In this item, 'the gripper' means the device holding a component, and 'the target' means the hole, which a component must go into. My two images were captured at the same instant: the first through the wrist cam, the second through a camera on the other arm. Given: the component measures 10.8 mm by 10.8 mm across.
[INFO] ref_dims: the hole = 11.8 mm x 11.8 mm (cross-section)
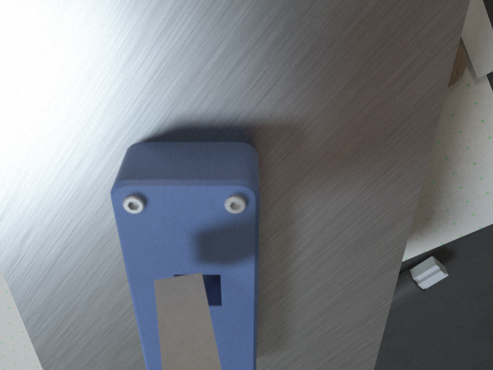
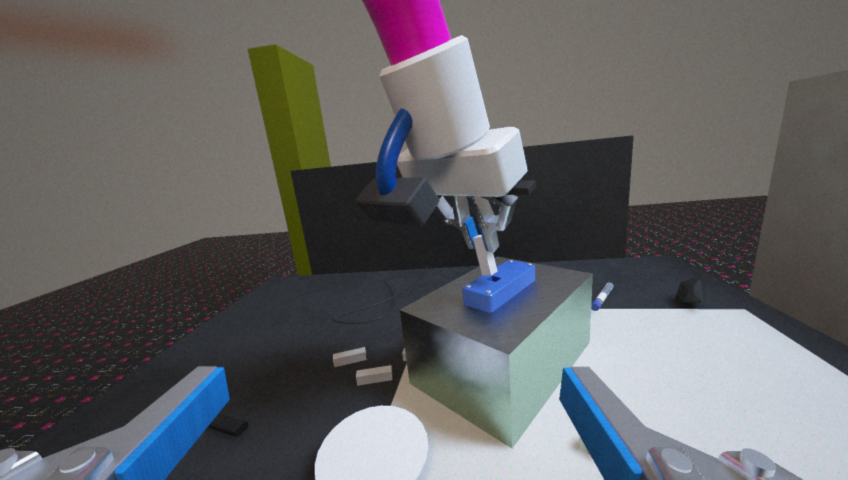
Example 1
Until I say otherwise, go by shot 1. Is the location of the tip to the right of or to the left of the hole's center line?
Left
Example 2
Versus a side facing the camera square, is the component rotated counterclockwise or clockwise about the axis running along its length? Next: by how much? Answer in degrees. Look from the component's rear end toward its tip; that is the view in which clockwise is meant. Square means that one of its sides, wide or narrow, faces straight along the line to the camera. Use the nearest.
Clockwise, 1°
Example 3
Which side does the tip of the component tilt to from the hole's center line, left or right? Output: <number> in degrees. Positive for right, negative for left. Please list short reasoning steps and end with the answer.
Tip at (179, 291)
20 mm back along its center line: (190, 366)
If it were straight, that would be at (168, 368)
The difference has a component of 21.9 px right
At about 5.06 px/mm, that's 21.9 / 5.06 = 4.3 mm
Its rear end leans asin(4.3 / 20) = 12° that way, so its tip points left
Answer: -12
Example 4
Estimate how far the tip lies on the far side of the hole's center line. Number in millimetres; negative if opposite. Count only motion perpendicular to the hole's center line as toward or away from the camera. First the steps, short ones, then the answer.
Shot 1: tip at (179, 291), hole at (198, 291)
Shot 2: tip at (489, 273), hole at (493, 278)
Let g be the gap along the axis, d the offset away from shot 1's camera, and s the offset to the right in shot 1
s ≈ -4.6 mm
In shot 1 it looks 0.5 mm out along the axis: 0.75 g + 0.67 d + 0.02 s = 0.5
In shot 2 it looks -3.5 mm across the axis (right is positive): 0.67 d - 0.74 s = -3.5
Solving: g = 10.0 mm, d = -10.3 mm
Answer: -10.3
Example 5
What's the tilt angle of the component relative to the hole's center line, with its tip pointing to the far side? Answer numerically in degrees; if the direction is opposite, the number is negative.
2
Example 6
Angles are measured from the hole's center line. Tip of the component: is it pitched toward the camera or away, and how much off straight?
Away, 2°
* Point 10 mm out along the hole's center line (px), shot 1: (195, 322)
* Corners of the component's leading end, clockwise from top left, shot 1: (153, 279), (201, 271), (203, 303), (158, 311)
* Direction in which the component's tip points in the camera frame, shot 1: [-0.22, -0.56, 0.80]
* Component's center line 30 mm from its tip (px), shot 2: (482, 244)
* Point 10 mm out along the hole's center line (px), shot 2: (493, 269)
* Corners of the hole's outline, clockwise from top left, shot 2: (485, 279), (492, 275), (502, 277), (495, 281)
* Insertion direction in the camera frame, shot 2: [0.10, 0.96, 0.27]
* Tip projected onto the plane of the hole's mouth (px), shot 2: (490, 283)
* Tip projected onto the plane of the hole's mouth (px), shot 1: (184, 261)
